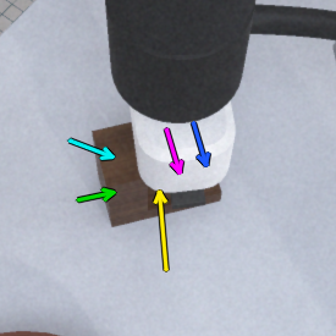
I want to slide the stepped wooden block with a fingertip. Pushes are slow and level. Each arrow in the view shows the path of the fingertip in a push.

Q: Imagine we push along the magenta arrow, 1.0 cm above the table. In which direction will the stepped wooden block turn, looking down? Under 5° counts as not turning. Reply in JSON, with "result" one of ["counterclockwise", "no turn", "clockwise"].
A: {"result": "clockwise"}
